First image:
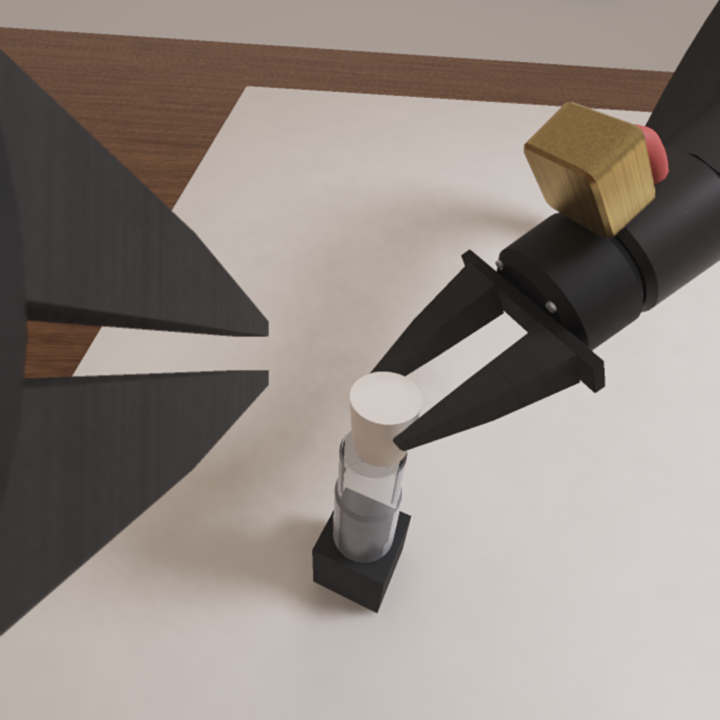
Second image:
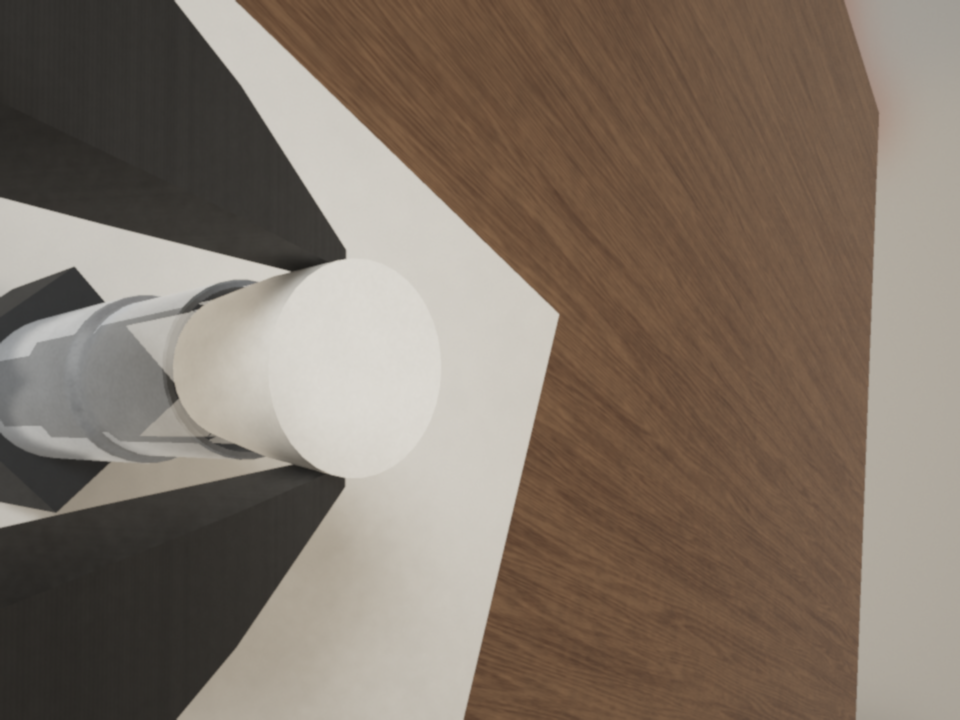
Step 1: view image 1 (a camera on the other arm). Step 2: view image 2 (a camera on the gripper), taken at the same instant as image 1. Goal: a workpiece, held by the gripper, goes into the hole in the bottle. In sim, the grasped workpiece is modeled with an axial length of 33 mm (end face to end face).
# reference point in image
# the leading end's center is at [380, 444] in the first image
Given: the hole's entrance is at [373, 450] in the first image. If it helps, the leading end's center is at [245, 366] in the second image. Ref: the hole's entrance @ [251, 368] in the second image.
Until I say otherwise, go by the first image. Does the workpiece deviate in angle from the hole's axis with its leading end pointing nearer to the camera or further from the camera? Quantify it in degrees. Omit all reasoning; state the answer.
Nearer, 4°
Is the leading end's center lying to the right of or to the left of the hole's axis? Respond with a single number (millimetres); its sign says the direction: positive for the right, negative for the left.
3
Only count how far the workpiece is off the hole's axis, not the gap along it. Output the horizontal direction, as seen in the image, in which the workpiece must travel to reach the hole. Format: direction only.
left
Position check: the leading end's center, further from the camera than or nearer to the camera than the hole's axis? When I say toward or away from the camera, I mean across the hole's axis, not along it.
Further
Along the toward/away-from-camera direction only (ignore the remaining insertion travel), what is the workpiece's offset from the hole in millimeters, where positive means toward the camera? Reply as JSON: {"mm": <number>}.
{"mm": -2}
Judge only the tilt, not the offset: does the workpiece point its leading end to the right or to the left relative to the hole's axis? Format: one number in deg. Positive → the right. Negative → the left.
1
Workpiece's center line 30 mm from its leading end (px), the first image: [385, 401]
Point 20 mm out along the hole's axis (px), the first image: [376, 425]
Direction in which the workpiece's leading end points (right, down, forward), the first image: [-0.05, 0.76, 0.64]
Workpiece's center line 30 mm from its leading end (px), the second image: [351, 368]
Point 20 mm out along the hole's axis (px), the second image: [319, 362]
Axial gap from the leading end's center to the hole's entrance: 3 mm
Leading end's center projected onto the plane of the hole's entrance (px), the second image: [234, 367]
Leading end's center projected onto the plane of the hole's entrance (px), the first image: [380, 448]
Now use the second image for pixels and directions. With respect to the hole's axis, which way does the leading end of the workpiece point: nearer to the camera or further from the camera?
Further
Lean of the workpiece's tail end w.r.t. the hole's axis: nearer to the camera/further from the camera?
Nearer
